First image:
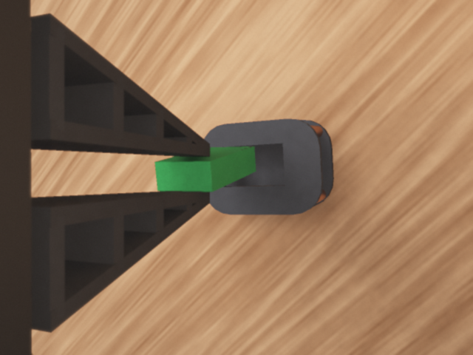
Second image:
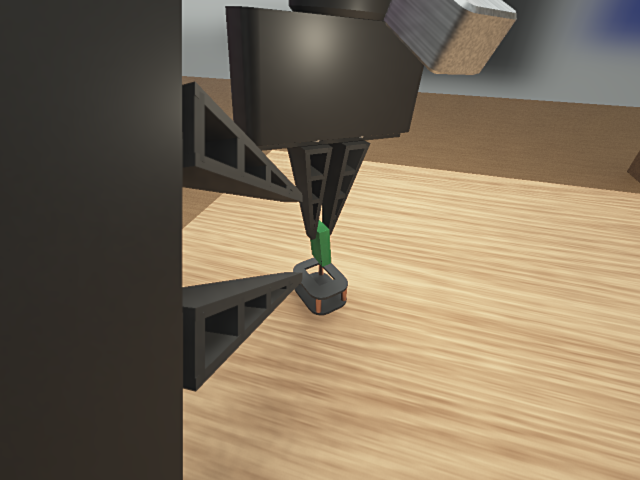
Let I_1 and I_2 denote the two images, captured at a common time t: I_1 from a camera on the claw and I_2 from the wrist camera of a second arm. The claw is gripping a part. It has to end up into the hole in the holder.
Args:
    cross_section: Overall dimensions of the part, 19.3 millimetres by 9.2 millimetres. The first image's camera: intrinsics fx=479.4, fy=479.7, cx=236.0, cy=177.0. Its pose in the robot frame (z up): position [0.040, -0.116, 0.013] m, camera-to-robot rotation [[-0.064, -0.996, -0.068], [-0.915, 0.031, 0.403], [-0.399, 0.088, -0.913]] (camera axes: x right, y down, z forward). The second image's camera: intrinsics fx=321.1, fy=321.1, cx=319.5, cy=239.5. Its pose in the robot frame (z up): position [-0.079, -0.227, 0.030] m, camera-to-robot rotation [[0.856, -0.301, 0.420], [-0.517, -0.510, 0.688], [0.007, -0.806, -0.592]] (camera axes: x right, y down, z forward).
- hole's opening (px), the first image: (252, 165)
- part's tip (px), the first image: (231, 159)
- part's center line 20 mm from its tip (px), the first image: (207, 167)
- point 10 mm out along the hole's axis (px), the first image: (242, 167)
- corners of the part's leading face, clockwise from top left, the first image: (207, 147), (254, 146), (256, 171), (209, 171)
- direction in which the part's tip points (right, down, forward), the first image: [0.39, -0.18, 0.90]
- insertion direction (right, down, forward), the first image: [0.40, -0.09, 0.91]
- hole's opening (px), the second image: (319, 273)
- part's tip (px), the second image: (321, 258)
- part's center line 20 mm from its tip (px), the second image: (319, 241)
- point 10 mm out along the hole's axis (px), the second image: (319, 265)
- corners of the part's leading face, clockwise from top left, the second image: (311, 254), (320, 250), (331, 263), (322, 267)
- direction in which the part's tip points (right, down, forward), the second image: [0.07, 0.77, 0.63]
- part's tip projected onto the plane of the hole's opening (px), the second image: (321, 270)
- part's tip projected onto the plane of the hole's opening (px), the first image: (245, 157)

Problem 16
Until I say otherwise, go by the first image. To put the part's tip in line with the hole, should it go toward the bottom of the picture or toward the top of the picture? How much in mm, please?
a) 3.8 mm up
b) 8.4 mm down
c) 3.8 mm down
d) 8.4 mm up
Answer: c

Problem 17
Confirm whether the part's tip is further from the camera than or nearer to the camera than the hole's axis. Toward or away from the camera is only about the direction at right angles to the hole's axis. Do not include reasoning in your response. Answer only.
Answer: further

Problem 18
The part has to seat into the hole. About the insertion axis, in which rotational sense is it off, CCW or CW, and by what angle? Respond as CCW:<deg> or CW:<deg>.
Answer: CW:2

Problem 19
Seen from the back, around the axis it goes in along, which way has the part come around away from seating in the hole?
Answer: Clockwise

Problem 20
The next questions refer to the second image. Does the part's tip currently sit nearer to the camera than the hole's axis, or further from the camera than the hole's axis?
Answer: further

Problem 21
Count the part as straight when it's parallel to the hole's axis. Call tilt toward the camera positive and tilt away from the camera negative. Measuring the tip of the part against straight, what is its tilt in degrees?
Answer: -3°

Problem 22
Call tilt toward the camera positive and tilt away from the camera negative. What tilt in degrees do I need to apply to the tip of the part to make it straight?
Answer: +3°
